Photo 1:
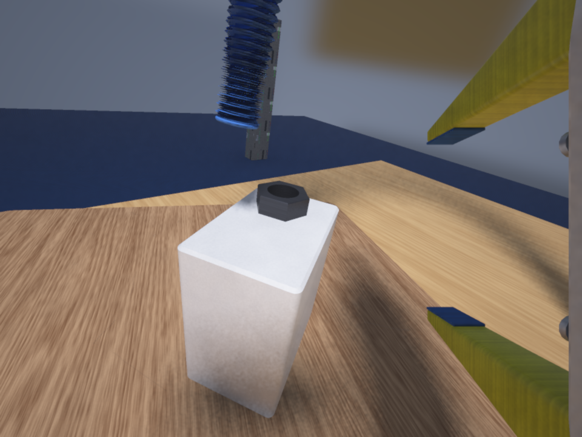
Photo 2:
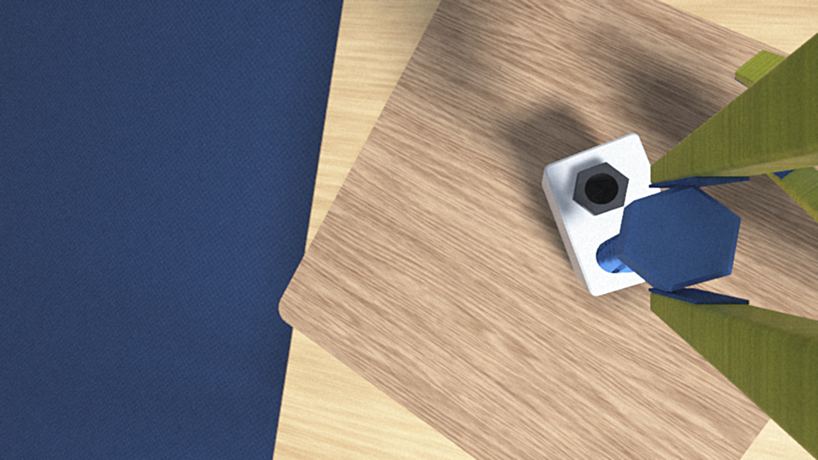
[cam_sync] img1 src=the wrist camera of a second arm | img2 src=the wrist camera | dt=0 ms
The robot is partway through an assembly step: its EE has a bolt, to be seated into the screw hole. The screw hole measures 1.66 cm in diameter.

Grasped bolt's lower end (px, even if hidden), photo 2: [613, 256]

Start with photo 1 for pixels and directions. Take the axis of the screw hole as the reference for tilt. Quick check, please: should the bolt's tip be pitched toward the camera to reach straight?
No

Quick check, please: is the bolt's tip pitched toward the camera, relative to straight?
Yes
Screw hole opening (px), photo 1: [283, 190]
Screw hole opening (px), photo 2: [601, 188]
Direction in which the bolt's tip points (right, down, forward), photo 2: [0.25, 0.12, 0.96]
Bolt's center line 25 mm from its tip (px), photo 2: [625, 252]
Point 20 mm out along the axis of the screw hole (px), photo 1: [288, 152]
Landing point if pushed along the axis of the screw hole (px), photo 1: [233, 208]

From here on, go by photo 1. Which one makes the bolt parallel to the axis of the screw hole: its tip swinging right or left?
Right
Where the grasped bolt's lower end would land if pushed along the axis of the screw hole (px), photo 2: [602, 252]

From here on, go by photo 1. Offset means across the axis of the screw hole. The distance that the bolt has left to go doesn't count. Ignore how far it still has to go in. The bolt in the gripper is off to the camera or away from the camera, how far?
To the camera, 24.7 mm.
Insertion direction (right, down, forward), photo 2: [0.26, 0.00, 0.96]
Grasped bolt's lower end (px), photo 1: [237, 124]
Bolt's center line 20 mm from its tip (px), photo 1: [246, 61]
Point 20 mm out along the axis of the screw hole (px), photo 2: [607, 185]

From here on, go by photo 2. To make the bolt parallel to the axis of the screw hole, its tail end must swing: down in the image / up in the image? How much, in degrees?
7 deg down
